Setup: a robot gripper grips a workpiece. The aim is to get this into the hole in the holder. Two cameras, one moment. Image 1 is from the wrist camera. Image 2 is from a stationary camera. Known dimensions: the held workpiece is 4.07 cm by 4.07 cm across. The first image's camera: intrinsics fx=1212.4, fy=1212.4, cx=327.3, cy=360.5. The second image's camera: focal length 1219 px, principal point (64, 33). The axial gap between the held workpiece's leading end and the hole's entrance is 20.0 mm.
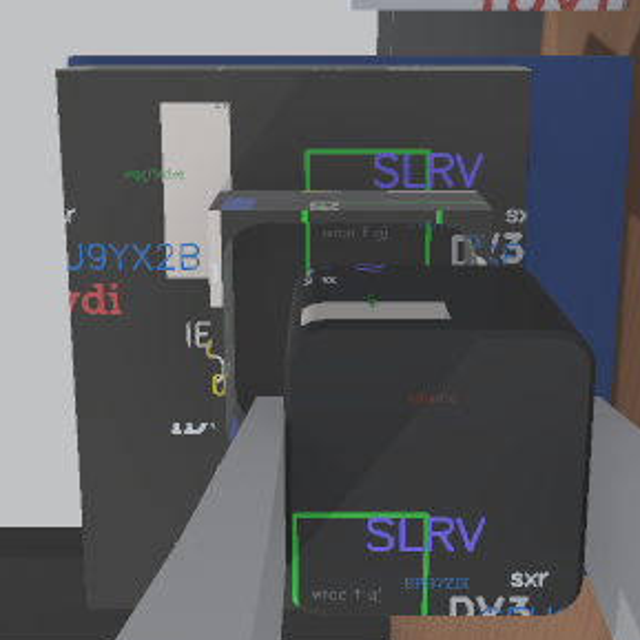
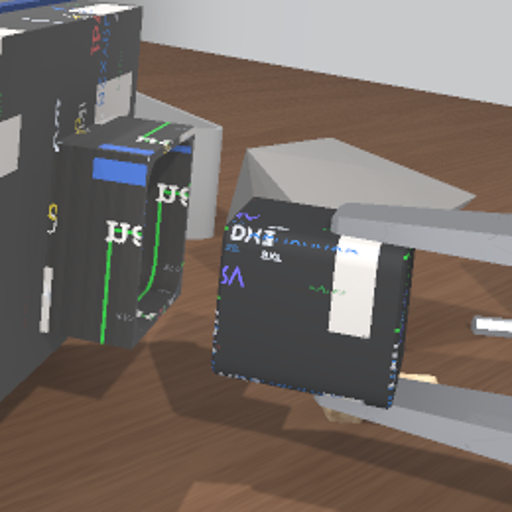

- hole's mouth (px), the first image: (349, 347)
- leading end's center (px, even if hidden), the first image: (414, 382)
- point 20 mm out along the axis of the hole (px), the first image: (351, 378)
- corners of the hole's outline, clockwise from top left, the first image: (221, 223), (479, 223), (470, 465), (227, 465)
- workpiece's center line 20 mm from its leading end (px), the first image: (423, 419)
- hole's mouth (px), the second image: (165, 230)
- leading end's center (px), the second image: (232, 281)
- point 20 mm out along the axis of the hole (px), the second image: (236, 242)
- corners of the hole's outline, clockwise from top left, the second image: (149, 164), (193, 135), (179, 288), (134, 337)
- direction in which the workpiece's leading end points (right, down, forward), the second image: [-0.94, -0.11, 0.33]
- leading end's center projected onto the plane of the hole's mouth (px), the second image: (161, 268)
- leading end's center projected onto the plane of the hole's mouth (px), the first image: (406, 351)

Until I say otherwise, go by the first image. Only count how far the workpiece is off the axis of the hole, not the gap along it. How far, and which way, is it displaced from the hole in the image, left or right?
10.3 mm right

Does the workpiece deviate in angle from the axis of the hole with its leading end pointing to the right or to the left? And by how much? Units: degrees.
0°

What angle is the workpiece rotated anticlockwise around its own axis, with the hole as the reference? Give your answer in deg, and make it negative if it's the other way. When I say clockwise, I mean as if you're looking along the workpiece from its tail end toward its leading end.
0

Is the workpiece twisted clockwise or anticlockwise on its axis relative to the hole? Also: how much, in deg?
0°

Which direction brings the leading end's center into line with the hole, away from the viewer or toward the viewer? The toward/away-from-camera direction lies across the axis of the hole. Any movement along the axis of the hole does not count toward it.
toward

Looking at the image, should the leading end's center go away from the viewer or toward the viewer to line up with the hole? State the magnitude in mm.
2.4 mm toward
